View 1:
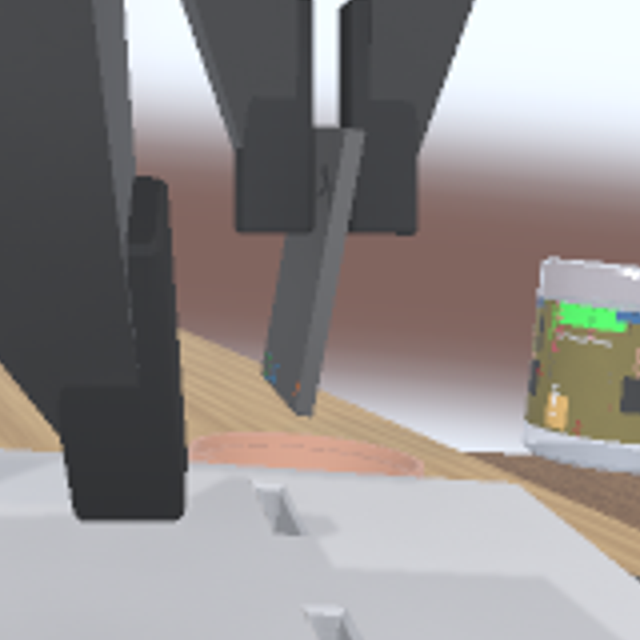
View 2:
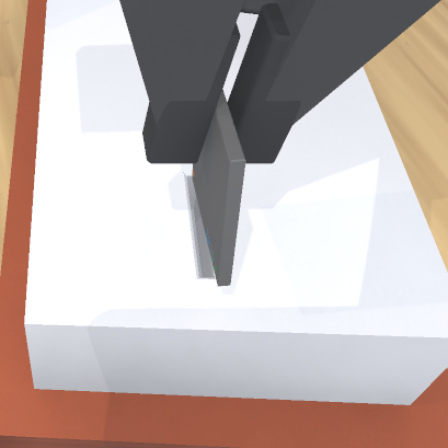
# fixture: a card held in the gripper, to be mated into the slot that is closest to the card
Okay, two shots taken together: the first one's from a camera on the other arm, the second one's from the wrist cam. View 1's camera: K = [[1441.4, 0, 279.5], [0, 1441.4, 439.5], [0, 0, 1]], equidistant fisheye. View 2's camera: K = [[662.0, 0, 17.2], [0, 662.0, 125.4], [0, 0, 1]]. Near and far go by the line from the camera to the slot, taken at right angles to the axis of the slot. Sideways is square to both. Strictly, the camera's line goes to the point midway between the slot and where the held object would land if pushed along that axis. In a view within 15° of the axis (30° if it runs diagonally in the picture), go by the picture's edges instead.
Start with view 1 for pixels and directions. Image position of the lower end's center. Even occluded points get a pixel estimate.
[284, 395]
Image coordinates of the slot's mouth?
[278, 507]
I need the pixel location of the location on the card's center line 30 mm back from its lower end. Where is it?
[330, 144]
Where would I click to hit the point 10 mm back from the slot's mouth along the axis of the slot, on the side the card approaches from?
[286, 420]
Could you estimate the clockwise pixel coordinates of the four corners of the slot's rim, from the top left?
[256, 483], [279, 485], [304, 534], [276, 533]
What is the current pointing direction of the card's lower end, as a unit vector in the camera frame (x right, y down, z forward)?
[-0.18, 0.96, 0.20]
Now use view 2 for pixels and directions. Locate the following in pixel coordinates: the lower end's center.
[209, 228]
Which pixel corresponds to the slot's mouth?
[200, 222]
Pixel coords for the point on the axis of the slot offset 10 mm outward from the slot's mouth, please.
[206, 192]
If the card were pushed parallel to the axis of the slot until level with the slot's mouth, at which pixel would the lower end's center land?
[201, 261]
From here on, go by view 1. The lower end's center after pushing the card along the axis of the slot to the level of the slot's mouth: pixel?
[276, 490]
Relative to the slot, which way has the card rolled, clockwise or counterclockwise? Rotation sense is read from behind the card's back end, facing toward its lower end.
counterclockwise
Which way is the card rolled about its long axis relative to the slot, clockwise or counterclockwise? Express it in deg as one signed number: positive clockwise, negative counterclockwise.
-4
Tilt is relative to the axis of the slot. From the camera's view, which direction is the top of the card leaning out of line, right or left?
Right
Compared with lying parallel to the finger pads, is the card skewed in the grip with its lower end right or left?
left
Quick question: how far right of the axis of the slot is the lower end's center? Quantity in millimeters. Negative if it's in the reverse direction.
0
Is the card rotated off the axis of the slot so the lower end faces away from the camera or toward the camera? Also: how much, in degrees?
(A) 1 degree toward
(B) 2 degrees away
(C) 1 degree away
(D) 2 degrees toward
B
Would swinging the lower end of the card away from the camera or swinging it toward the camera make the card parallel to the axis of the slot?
toward
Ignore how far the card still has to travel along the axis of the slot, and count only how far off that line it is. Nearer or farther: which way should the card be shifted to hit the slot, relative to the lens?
Nearer
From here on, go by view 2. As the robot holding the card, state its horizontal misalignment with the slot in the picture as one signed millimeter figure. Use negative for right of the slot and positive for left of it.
-2 mm
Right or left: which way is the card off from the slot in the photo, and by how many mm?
Right, 2 mm
